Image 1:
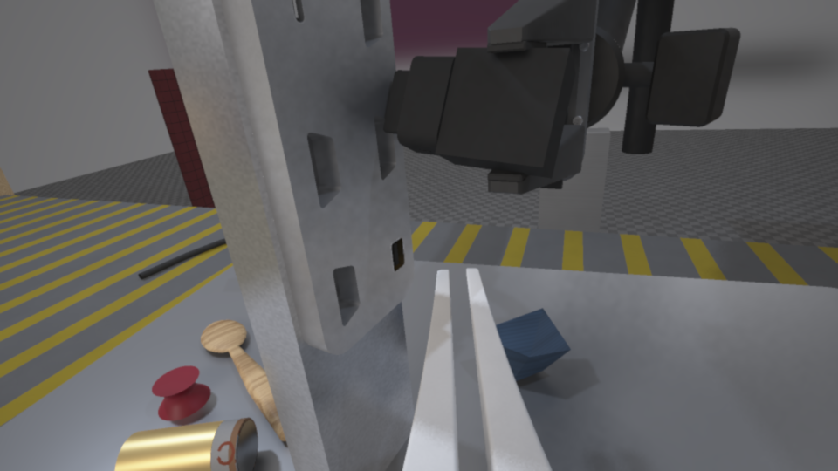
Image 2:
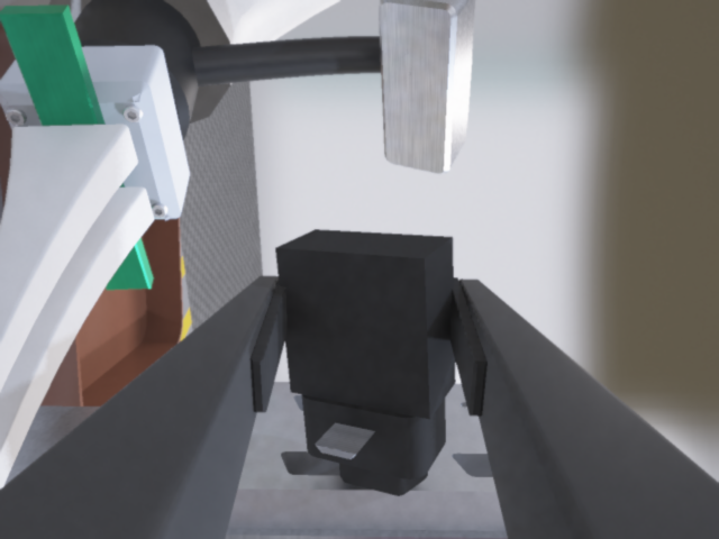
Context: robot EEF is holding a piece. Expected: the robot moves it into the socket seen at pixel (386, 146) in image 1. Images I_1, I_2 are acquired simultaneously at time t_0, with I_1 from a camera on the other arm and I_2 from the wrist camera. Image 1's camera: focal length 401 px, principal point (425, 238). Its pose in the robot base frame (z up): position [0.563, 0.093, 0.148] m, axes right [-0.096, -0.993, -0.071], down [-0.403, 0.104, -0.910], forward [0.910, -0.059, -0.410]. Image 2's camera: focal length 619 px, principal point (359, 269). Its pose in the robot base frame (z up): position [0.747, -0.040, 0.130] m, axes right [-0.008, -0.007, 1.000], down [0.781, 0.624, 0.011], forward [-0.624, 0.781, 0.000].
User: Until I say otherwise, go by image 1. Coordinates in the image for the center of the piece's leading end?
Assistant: (395, 105)

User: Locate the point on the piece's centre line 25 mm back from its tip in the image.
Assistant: (466, 110)

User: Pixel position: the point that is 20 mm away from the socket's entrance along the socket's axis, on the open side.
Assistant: (440, 149)

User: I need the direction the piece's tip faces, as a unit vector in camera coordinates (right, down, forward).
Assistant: [-0.88, -0.21, 0.43]

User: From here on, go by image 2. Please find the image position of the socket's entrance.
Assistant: (324, 463)

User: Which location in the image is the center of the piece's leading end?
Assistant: (378, 477)

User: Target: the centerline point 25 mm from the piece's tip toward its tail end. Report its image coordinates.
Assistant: (372, 371)

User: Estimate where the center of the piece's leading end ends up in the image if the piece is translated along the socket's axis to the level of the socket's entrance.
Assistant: (378, 480)

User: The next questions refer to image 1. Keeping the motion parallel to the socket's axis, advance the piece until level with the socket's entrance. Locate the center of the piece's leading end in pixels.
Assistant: (393, 105)

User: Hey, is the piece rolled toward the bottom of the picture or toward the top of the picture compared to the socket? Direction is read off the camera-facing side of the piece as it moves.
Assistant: Up

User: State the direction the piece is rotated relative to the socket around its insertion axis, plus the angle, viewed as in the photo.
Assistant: clockwise, 26°

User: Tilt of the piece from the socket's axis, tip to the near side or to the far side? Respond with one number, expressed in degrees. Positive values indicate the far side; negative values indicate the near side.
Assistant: -2

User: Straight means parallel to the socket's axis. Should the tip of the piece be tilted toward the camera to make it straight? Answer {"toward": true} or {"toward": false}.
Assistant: {"toward": false}

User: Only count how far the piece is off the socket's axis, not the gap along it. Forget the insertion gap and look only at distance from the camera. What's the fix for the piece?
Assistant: Move it toward the camera.

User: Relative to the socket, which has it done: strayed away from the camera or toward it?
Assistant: away

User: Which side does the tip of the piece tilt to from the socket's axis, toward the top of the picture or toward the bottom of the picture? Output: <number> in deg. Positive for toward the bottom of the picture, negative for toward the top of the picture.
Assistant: -4

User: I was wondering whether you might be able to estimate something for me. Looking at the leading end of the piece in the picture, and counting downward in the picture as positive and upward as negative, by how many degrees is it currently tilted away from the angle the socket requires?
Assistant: -4°
